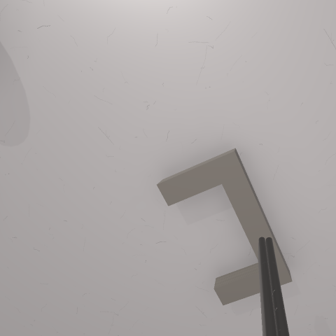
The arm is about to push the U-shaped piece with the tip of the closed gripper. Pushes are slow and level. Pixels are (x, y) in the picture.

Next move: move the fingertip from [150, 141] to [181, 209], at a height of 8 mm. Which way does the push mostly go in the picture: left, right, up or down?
down

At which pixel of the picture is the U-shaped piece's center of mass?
[238, 227]

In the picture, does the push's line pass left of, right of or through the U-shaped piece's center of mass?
Left of it

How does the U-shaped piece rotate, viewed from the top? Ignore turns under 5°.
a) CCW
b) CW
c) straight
a
